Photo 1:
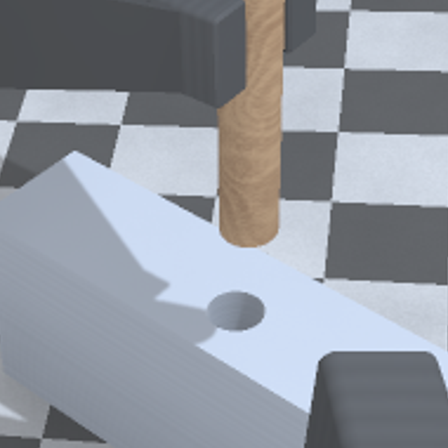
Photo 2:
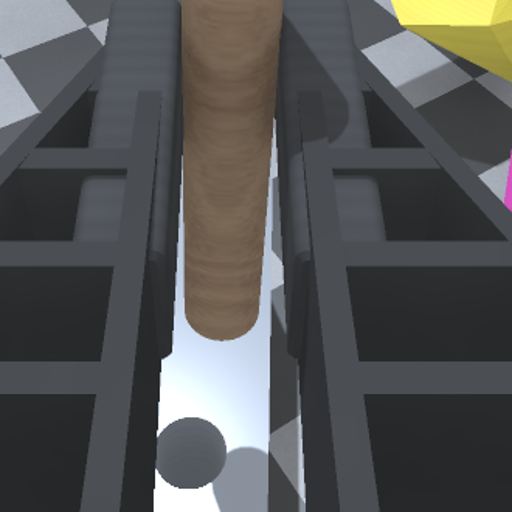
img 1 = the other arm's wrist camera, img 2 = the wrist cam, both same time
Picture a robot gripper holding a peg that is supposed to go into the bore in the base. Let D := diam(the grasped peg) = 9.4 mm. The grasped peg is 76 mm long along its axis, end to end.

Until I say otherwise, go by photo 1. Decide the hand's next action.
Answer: Tilt the peg's tail end 2° away from the camera, pivoting on its leading end. Move the peg 2.1 mm left and 7.6 mm away from the camera. Then push it straight in.
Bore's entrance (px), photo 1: [235, 311]
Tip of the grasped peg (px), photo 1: [249, 227]
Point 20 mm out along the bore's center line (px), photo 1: [236, 222]
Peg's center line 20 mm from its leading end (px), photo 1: [249, 127]
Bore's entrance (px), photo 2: [190, 452]
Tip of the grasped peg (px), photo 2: [221, 308]
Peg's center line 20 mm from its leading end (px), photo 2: [225, 201]
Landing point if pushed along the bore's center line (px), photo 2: [224, 408]
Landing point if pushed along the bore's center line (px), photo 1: [247, 341]
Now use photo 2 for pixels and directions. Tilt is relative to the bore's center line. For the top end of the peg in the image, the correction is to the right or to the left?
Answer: left
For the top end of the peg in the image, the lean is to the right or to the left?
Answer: right
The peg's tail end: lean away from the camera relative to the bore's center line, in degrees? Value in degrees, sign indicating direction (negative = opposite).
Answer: 1
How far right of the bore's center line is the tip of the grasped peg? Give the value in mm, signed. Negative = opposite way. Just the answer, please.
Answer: 5.2
